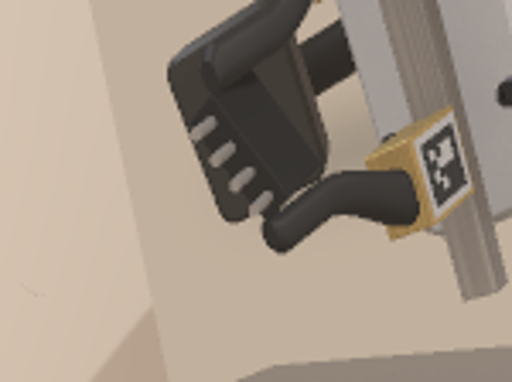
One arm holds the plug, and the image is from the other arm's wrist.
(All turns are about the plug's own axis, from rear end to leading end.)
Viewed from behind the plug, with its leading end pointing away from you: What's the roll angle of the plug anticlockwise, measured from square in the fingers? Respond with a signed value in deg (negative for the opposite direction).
-18
